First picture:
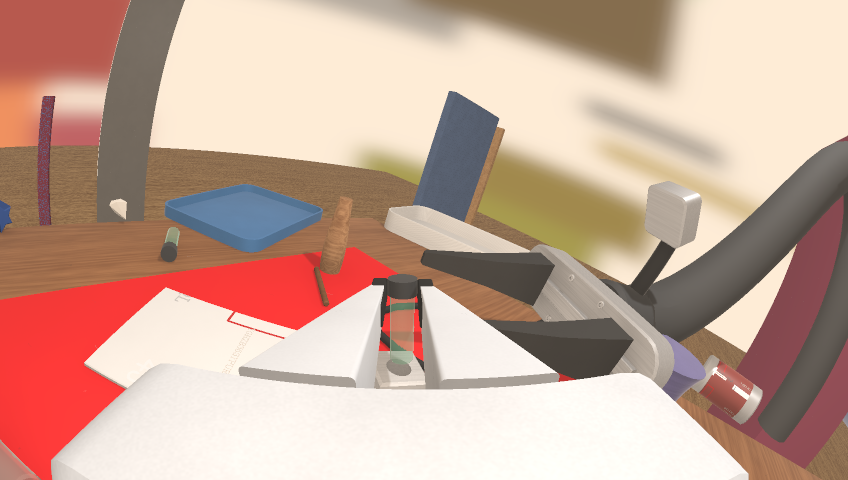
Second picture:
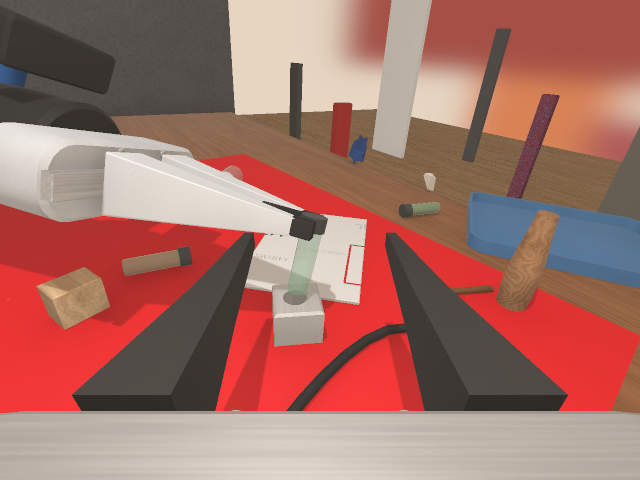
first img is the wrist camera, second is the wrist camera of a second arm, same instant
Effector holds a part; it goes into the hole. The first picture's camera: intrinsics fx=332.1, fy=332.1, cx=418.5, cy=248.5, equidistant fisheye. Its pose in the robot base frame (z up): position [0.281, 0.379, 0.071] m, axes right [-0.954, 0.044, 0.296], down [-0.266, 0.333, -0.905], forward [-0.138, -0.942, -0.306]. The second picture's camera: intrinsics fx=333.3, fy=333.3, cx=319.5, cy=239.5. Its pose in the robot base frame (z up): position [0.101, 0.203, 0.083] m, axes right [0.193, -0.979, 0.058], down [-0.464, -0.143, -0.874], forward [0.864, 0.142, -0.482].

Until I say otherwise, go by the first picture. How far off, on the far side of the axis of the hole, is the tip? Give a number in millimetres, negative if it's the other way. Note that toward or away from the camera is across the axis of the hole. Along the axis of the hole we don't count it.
1.3
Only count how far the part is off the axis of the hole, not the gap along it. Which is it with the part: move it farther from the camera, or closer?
Move it closer to the camera, 1.3 mm.
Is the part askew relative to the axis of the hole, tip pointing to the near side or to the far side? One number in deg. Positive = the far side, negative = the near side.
-4
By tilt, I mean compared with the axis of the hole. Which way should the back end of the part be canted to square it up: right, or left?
It should be canted right.
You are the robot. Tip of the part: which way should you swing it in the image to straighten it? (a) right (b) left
b
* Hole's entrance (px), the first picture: (398, 367)
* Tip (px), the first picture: (401, 359)
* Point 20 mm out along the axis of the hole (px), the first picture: (409, 338)
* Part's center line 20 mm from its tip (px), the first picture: (401, 325)
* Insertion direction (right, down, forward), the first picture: [-0.30, 0.90, 0.31]
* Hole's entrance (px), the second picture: (295, 297)
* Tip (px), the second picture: (297, 291)
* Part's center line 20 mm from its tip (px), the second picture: (304, 259)
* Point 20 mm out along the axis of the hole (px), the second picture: (295, 268)
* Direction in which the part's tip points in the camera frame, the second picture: [-0.23, 0.94, 0.25]
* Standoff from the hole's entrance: 4.9 mm
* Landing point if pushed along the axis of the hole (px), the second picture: (297, 297)
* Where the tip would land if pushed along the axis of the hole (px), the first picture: (399, 365)
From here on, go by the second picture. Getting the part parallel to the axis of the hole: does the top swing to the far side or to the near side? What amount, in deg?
13 degrees to the near side
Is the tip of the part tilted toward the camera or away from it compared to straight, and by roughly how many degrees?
Toward the camera, 13°
